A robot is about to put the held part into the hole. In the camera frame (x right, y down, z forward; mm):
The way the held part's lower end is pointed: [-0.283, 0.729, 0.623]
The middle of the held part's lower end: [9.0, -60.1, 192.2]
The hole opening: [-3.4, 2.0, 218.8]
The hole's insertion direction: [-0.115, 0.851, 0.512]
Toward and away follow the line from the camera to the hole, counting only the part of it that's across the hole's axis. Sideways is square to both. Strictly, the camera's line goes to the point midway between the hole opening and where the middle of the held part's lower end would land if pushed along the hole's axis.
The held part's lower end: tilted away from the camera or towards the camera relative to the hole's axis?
away
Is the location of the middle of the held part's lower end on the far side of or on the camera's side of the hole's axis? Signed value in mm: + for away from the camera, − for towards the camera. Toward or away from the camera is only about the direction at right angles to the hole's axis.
9.5
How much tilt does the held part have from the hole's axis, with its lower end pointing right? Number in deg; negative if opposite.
-10
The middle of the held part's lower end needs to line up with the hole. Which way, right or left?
left
